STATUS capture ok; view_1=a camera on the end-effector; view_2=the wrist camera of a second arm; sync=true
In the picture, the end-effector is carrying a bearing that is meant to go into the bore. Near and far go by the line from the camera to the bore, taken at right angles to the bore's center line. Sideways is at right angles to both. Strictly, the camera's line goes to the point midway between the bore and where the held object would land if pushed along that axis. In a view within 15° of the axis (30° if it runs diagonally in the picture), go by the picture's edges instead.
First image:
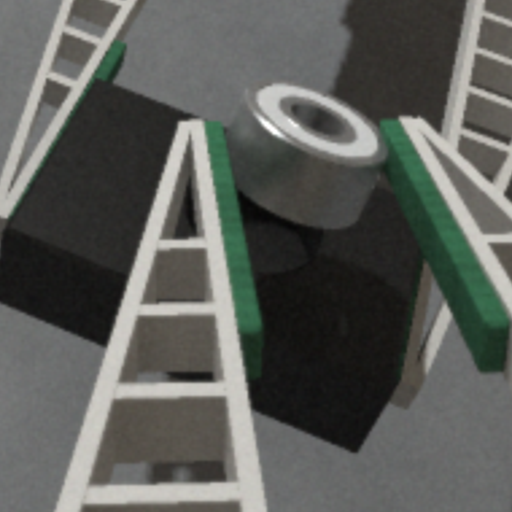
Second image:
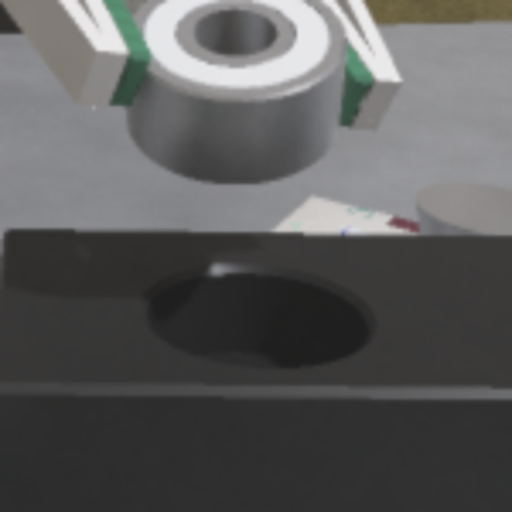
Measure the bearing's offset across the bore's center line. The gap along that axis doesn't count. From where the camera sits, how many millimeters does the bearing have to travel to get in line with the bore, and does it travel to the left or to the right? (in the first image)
3 mm, to the left
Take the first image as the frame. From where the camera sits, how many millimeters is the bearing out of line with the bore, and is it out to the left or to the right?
3 mm, to the right
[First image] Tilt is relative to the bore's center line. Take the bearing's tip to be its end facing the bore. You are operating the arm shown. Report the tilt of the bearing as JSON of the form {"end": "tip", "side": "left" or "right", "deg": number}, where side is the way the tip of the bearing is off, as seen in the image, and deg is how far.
{"end": "tip", "side": "left", "deg": 3}
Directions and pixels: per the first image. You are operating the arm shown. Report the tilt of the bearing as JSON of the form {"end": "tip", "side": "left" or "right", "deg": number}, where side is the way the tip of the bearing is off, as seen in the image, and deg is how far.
{"end": "tip", "side": "left", "deg": 3}
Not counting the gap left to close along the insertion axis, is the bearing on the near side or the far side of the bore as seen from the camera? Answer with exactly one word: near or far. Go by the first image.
near
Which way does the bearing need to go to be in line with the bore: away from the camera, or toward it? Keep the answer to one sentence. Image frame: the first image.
It needs to go away from the camera.
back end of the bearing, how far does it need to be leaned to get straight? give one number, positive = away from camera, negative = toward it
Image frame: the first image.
-19°
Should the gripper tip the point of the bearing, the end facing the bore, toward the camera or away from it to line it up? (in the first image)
Away from it
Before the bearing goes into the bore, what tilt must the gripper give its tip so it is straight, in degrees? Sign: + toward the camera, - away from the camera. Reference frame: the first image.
-19°
